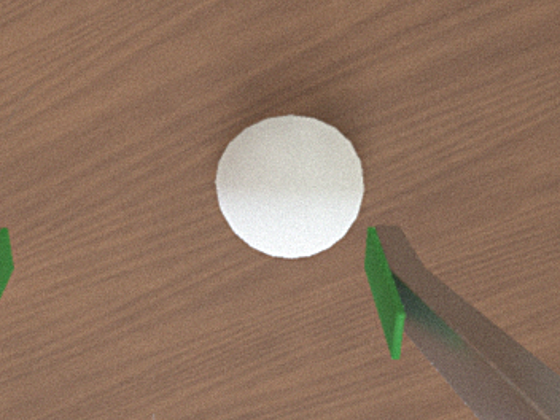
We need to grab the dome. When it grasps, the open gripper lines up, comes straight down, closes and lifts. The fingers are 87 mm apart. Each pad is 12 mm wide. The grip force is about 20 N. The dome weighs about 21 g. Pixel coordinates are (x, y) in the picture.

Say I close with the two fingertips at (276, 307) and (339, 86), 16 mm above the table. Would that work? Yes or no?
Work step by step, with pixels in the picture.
Way in: clear.
The fingers overlap it by 10 mm from their tips.
They meet a corner or a slope.
That's too steep for friction to hold.
Answer: No
